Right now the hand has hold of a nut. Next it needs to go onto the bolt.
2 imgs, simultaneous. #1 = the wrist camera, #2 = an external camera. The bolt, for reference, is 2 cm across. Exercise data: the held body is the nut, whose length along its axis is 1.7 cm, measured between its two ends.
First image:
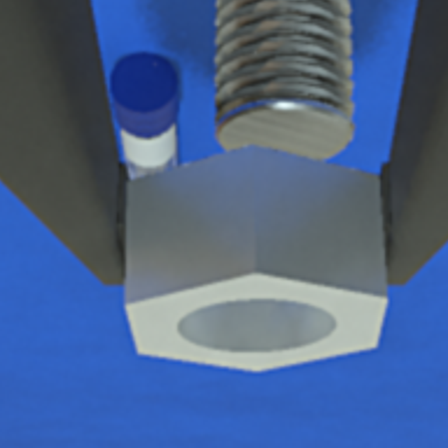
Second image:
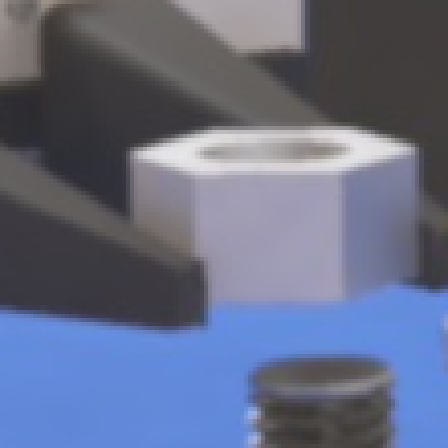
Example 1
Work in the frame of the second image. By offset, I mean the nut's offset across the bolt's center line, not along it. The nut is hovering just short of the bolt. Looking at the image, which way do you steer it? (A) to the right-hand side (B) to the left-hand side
A

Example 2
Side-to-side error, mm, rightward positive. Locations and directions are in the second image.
-5.3 mm

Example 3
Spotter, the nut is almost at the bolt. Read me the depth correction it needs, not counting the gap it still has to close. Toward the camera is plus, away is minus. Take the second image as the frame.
+1.2 mm

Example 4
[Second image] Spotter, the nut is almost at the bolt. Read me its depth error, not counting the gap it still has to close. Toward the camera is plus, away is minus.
-1.2 mm

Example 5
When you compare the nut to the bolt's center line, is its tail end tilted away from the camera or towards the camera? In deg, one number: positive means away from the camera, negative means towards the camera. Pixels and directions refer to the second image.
2

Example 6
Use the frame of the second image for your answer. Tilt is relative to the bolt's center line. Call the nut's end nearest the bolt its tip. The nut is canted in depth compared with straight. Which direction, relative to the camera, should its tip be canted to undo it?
Away from the camera

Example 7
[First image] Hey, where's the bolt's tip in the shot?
(284, 138)

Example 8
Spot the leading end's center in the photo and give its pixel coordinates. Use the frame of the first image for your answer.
(253, 206)

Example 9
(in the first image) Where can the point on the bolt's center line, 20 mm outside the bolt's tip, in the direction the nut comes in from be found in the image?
(285, 273)

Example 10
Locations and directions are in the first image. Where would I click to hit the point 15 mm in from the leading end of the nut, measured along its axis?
(256, 312)

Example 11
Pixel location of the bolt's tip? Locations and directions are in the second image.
(320, 369)

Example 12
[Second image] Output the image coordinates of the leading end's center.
(276, 280)

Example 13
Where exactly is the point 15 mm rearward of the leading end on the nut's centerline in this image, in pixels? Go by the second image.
(274, 166)

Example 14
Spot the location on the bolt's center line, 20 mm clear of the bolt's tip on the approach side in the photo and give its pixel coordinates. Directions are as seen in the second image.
(316, 218)

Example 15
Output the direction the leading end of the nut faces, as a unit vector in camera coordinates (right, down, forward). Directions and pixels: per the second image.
[0.01, 1.00, 0.10]

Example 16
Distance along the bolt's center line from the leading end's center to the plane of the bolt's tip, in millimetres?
11.8 mm

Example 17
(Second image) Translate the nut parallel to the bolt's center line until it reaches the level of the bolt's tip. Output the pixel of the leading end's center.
(279, 369)

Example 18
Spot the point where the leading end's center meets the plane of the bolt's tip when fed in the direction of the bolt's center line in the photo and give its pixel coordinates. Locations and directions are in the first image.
(253, 127)
